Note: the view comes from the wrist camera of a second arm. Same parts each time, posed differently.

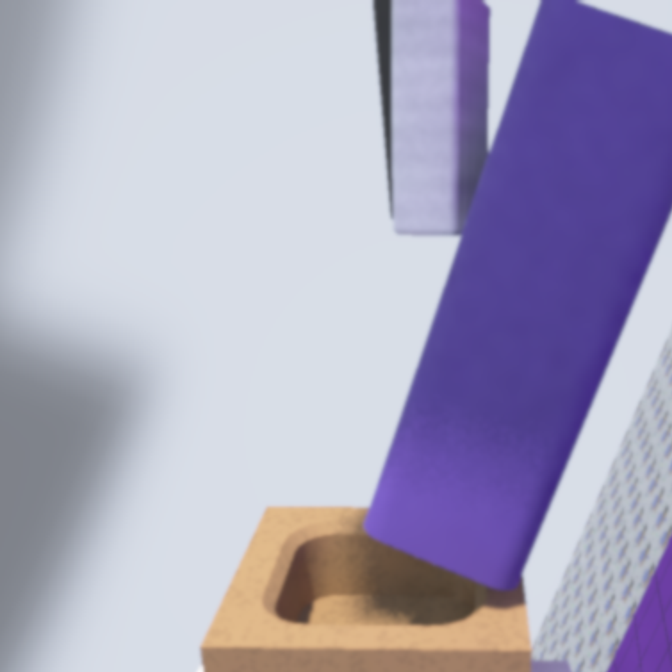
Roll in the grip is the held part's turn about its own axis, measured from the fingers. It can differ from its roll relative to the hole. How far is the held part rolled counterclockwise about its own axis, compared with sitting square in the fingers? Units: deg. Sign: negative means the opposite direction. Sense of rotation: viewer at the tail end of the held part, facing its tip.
7

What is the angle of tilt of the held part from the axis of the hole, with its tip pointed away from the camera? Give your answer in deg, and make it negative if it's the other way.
1
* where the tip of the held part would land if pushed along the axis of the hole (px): (452,568)
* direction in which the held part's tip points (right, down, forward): [-0.31, 0.89, 0.34]

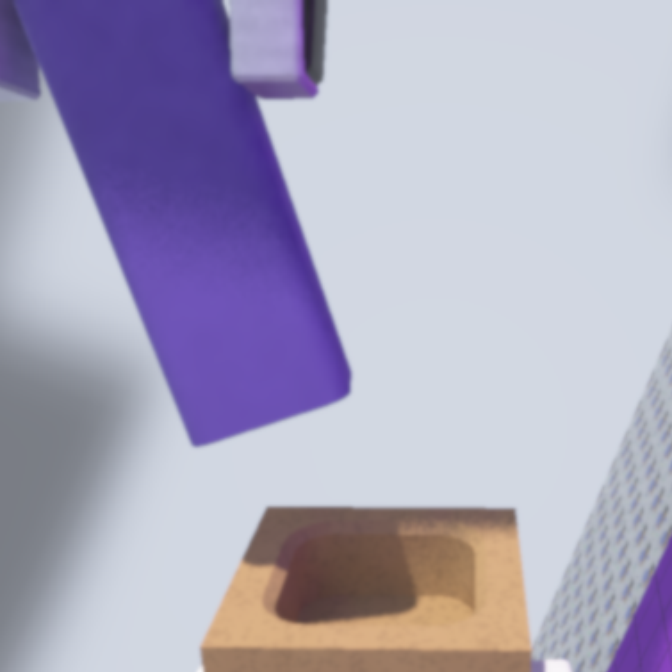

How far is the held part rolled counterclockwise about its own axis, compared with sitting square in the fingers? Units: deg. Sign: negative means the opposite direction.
7

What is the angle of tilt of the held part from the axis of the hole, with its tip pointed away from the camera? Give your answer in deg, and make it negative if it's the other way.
-7
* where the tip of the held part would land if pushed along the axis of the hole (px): (286,550)
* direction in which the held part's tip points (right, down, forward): [0.30, 0.92, 0.25]

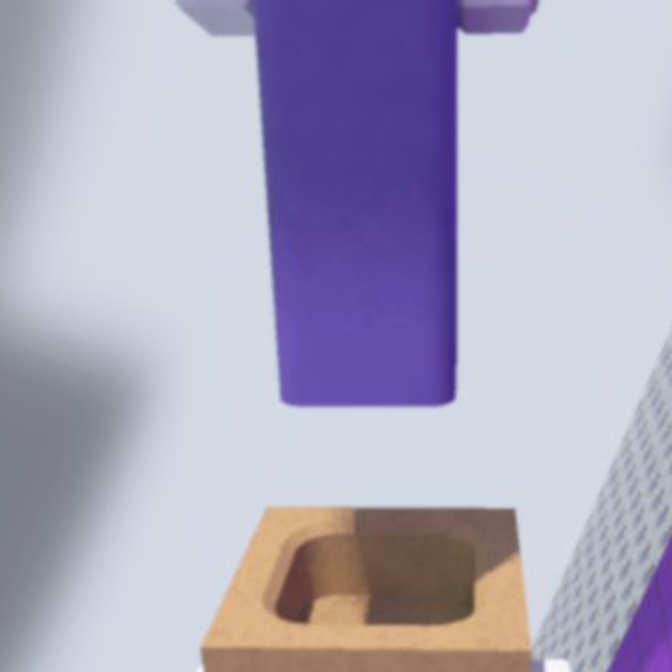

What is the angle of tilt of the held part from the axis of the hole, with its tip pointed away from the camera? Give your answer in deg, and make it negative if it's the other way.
0
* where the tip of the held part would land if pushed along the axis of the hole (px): (379,567)
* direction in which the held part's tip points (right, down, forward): [0.01, 0.94, 0.35]
